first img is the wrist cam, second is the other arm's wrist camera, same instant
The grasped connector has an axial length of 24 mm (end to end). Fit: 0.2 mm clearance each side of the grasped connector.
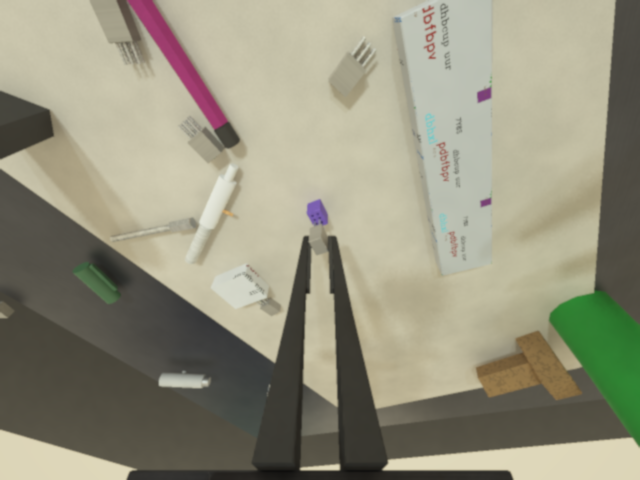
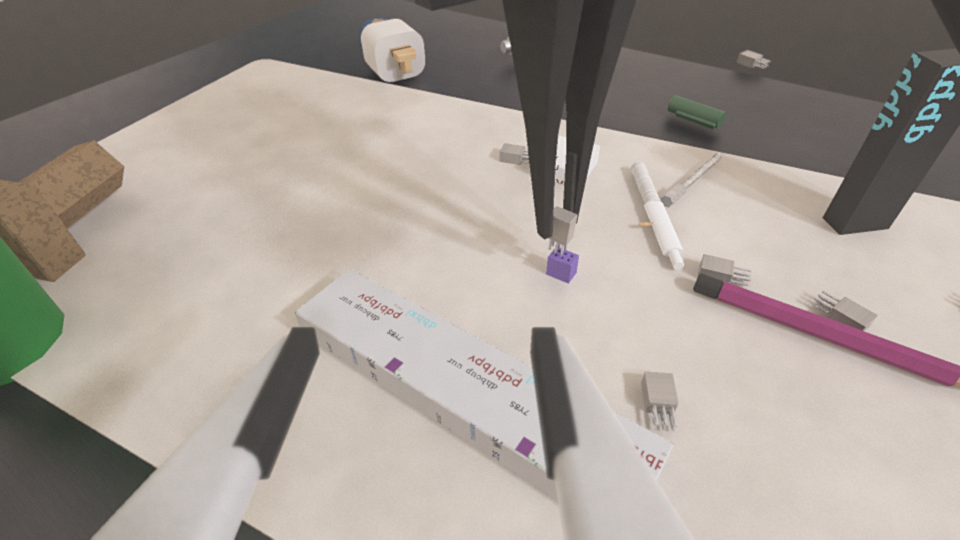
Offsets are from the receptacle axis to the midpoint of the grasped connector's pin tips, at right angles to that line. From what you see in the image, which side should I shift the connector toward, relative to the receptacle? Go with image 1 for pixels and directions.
The left
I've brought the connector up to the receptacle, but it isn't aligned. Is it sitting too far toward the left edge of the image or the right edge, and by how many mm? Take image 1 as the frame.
The right edge, 1.4 mm
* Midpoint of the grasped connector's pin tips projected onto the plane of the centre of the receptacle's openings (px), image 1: (319, 224)
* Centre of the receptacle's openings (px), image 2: (563, 255)
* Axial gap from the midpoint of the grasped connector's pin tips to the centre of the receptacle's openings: 1.5 mm
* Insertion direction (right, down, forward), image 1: [0.01, -0.63, 0.77]
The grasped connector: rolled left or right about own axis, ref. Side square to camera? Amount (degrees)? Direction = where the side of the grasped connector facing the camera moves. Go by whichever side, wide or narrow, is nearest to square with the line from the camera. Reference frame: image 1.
Left, 25 degrees
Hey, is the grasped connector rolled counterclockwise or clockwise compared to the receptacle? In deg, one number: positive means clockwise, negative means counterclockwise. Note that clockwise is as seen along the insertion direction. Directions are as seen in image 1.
1
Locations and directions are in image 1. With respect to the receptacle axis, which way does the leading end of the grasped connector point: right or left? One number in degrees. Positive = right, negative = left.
0
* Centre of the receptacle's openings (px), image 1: (317, 219)
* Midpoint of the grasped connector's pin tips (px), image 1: (319, 225)
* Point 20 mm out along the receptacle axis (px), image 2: (567, 224)
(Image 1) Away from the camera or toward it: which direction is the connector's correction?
Toward the camera.
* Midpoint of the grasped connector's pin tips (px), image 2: (557, 250)
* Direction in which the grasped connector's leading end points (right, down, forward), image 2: [-0.01, 0.68, 0.73]
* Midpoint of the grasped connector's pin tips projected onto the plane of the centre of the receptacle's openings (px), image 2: (556, 252)
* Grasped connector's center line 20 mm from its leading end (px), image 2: (562, 220)
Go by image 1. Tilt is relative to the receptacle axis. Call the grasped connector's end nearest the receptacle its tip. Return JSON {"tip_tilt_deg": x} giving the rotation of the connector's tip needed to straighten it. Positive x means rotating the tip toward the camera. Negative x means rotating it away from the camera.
{"tip_tilt_deg": 3}
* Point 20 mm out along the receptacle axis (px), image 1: (316, 238)
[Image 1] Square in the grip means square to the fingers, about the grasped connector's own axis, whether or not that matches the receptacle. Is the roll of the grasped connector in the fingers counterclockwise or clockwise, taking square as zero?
Counterclockwise
